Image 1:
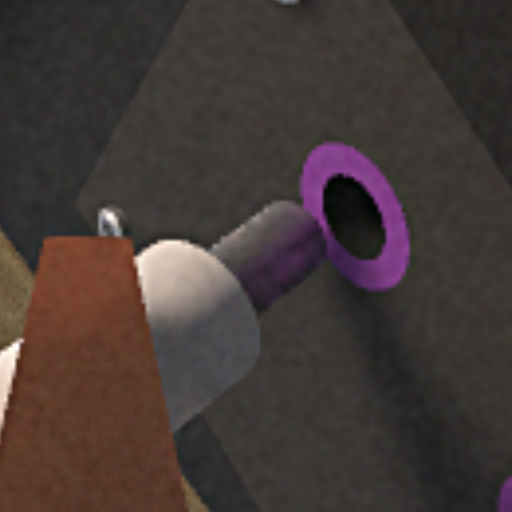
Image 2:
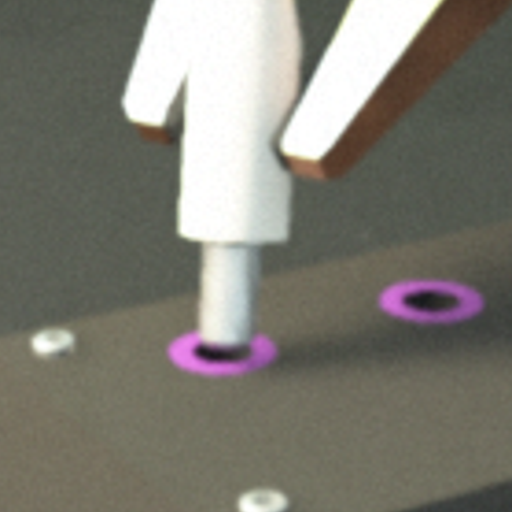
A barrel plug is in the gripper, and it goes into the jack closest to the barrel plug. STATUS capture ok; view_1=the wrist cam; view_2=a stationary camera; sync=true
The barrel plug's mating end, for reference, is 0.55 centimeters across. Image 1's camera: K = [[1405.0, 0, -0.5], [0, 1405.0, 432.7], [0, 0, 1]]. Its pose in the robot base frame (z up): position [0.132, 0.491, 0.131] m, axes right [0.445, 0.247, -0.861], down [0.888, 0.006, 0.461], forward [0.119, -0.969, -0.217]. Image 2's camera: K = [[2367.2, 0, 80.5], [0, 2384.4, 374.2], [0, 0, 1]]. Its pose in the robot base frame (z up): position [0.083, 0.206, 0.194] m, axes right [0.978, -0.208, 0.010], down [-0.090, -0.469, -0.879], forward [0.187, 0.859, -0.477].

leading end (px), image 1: (301, 231)
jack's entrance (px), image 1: (353, 217)
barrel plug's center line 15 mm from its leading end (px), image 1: (156, 341)
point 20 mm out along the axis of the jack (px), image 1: (105, 344)
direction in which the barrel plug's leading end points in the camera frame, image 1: [0.71, -0.53, 0.46]
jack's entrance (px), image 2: (222, 351)
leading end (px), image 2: (227, 346)
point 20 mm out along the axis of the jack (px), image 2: (222, 159)
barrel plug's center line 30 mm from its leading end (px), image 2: (246, 34)
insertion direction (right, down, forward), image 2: [0.03, 0.91, 0.42]
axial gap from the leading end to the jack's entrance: 2.1 mm
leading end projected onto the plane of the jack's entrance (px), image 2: (227, 365)
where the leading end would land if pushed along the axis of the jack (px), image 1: (325, 220)
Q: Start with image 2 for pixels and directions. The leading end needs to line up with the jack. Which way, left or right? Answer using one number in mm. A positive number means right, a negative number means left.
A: -0.4
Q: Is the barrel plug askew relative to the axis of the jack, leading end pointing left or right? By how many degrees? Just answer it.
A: left, 4°
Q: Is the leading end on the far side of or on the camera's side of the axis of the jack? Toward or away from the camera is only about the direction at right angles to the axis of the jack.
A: camera's side
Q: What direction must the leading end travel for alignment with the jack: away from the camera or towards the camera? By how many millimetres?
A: away, 3.2 mm
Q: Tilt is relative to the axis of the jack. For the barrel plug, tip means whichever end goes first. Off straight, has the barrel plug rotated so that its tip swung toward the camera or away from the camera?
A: Toward the camera
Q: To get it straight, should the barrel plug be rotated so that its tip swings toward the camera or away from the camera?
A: Away from the camera
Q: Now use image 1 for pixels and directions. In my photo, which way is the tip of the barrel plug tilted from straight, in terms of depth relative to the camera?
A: Away from the camera
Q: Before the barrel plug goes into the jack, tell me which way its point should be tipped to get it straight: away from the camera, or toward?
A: Toward
